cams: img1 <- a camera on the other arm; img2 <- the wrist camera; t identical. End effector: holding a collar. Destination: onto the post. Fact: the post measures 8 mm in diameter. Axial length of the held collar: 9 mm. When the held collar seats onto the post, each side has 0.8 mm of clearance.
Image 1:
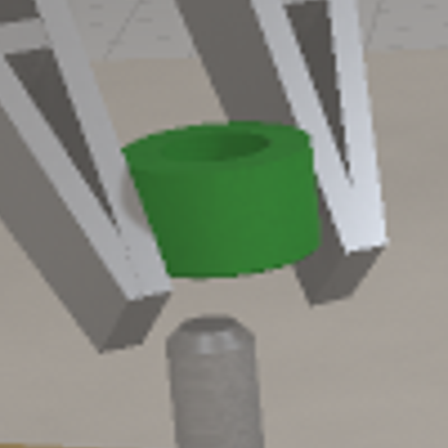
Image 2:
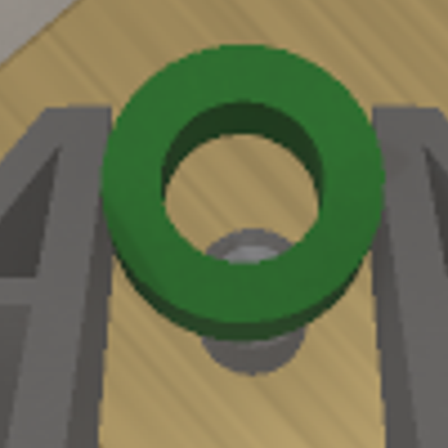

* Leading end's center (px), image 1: [226, 251]
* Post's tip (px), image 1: [208, 324]
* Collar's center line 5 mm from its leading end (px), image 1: [220, 194]
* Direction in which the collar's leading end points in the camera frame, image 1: [0.07, 0.88, 0.47]
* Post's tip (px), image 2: [253, 284]
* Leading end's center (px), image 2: [241, 209]
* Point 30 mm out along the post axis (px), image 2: [256, 195]
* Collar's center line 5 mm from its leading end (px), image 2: [242, 194]
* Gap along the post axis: 7 mm
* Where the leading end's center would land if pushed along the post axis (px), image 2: [241, 230]
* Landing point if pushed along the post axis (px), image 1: [234, 332]
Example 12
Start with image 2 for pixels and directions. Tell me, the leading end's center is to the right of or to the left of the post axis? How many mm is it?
1 mm left
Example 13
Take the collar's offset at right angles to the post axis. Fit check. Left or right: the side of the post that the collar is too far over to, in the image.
Left
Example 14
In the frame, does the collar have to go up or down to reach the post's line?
It has to go down in the frame.
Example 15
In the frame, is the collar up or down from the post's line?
It's up from the line in the frame.
